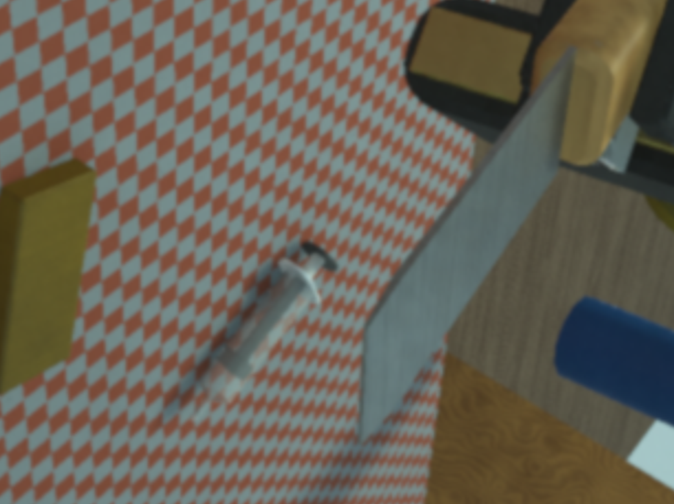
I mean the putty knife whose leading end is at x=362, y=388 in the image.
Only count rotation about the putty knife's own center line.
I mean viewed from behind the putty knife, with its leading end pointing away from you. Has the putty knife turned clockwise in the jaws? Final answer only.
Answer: No

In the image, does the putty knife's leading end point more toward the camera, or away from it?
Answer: Toward
